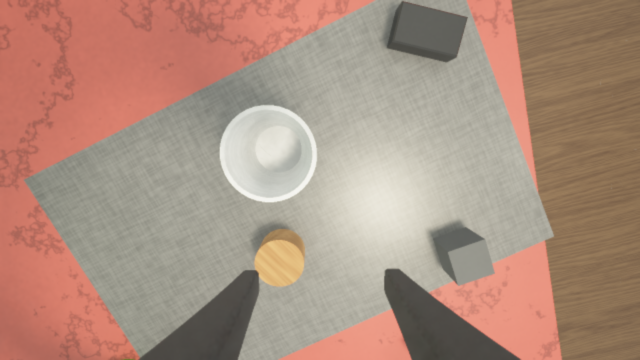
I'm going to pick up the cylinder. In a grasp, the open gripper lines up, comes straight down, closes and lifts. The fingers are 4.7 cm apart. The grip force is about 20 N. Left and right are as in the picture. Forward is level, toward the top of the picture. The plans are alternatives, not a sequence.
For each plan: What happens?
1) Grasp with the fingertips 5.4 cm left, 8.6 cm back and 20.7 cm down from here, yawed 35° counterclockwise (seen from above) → A finger hits the cylinder on the way in.
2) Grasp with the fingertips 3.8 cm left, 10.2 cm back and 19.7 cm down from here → It slips out as the fingers close.
